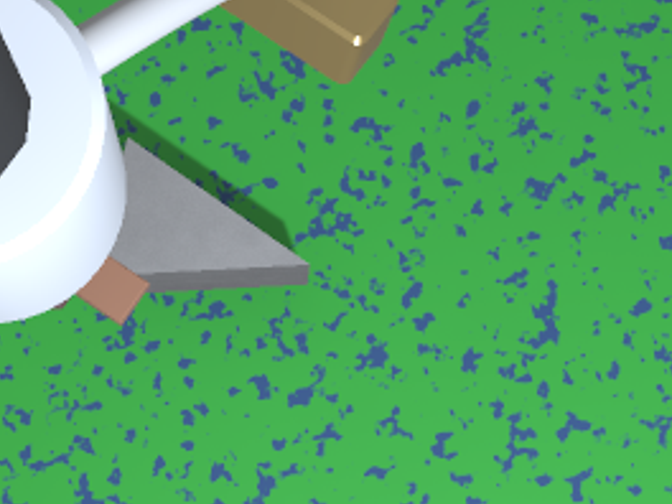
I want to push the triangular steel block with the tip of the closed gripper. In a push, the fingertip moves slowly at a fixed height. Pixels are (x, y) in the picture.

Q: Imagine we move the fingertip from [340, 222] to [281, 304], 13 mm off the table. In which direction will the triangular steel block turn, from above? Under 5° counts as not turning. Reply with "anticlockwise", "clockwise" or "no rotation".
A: clockwise
